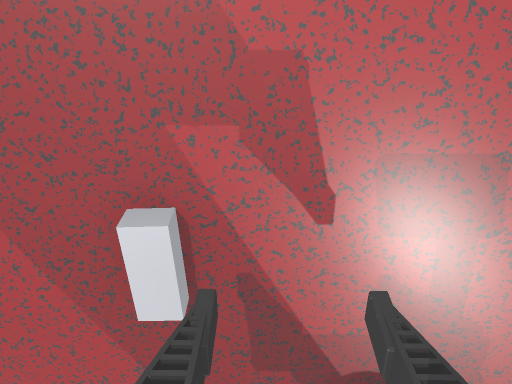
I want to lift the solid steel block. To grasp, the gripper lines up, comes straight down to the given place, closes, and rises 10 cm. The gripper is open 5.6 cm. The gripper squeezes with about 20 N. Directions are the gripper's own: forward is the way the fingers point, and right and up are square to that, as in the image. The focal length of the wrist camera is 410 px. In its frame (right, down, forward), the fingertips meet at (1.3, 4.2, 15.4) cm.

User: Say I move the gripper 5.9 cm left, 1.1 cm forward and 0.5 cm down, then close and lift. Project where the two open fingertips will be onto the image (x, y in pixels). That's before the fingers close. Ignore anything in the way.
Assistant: (76, 291) and (213, 293)

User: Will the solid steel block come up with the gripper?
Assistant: No.

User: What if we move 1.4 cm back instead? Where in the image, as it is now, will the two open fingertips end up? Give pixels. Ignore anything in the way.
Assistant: (213, 331) and (375, 333)

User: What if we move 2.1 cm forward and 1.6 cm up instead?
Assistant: (220, 237) and (359, 238)

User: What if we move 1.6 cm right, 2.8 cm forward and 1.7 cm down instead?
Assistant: (259, 289) and (382, 291)
